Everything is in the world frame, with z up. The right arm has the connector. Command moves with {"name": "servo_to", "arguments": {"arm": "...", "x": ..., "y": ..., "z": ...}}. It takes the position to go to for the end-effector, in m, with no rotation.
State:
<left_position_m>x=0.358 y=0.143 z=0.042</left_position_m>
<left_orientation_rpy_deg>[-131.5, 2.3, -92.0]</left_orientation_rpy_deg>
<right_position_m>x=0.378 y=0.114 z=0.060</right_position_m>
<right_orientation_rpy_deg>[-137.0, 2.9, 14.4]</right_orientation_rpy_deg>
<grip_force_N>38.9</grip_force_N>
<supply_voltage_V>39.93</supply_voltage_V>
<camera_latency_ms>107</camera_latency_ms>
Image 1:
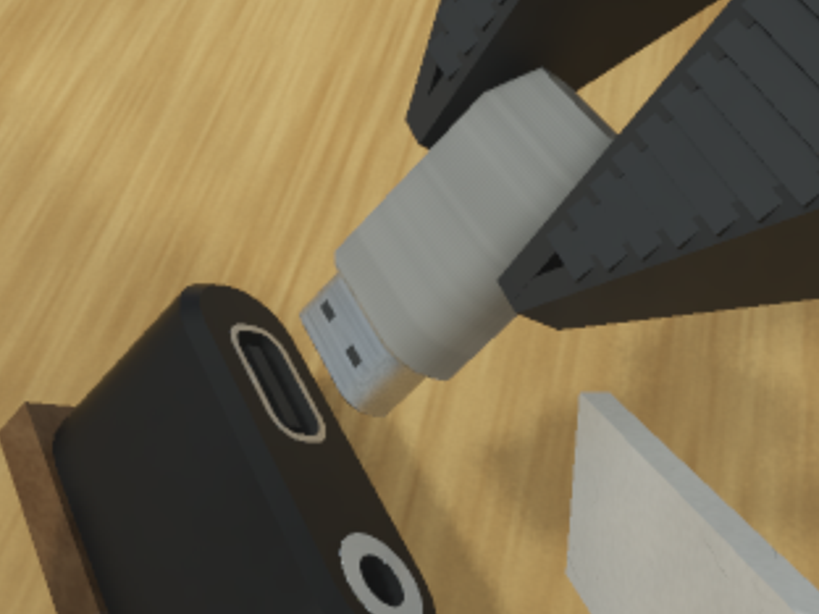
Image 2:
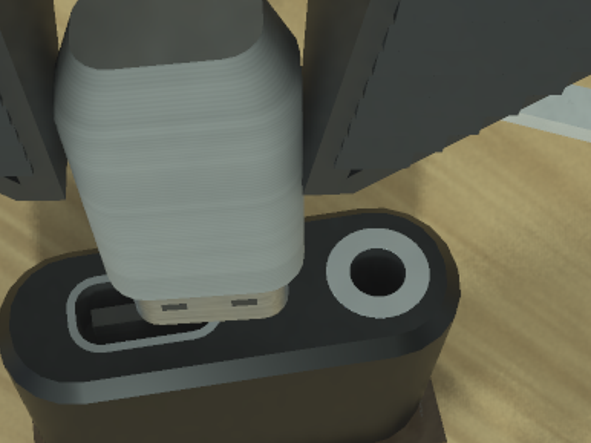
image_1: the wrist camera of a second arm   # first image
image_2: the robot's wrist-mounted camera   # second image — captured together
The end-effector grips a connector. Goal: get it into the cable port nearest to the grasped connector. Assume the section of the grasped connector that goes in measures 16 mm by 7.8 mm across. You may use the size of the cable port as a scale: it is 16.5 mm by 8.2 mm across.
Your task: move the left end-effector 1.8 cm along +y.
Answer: {"name": "servo_to", "arguments": {"arm": "left", "x": 0.358, "y": 0.161, "z": 0.042}}
